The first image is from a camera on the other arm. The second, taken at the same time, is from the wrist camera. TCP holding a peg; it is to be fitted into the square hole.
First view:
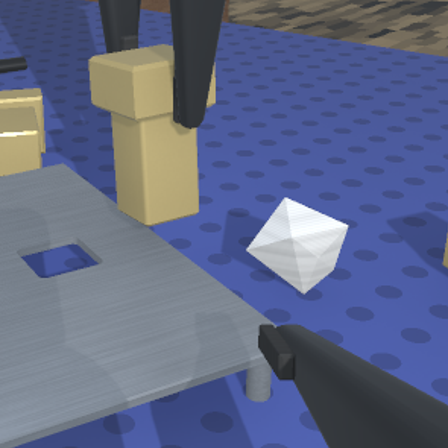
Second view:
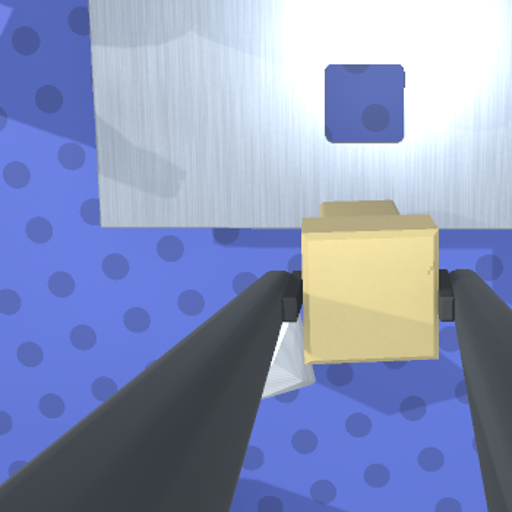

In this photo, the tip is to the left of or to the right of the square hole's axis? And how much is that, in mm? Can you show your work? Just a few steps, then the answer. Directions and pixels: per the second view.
Tip at [357, 236], square hole at [364, 103]
Gap along the axis ≈ 5.9 mm
Pushed straight in, it lands at [358, 229]
Its miss has a component of 6.0 px to the left
Scale that way ≈ 4.69 px/mm
Offset = 6.0 / 4.69 = 1.3 mm
=> 1.3 mm left

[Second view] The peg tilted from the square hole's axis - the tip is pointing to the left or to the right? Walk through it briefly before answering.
Tip at [357, 236]
30 mm back along its center line: [367, 280]
If it were straight, that would be at [350, 280]
The difference has a component of 16.5 px to the right
At about 5.83 px/mm, that's 16.5 / 5.83 = 2.8 mm
Its rear end leans asin(2.8 / 30) = 5° that way, so its tip points to the left
=> Left

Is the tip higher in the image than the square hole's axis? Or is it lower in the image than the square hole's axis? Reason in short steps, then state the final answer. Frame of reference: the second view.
Tip at [357, 236], square hole at [364, 103]
Gap along the axis ≈ 5.9 mm
Pushed straight in, it lands at [358, 229]
Its miss has a component of 126.0 px toward the bottom of the picture
Scale that way ≈ 4.63 px/mm
Offset = 126.0 / 4.63 = 27.2 mm
=> Lower
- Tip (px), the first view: [158, 212]
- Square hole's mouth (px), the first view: [59, 256]
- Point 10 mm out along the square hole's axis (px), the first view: [57, 219]
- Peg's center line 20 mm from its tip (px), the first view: [153, 136]
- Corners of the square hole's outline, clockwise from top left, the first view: [14, 250], [75, 235], [105, 262], [41, 279]
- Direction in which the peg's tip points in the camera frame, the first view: [0.09, 0.94, 0.34]
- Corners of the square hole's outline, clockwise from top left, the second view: [324, 63], [404, 63], [404, 143], [325, 143]
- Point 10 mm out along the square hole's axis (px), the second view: [363, 108]
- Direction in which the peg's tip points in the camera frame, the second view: [-0.07, -0.16, 0.99]
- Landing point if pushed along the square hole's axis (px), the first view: [158, 233]

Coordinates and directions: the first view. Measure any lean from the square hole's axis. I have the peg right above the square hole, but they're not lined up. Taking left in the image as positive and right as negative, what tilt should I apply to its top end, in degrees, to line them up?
-3°

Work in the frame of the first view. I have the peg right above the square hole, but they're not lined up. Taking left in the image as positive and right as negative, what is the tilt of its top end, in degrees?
3°

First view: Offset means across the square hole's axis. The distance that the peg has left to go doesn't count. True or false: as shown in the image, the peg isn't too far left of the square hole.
True
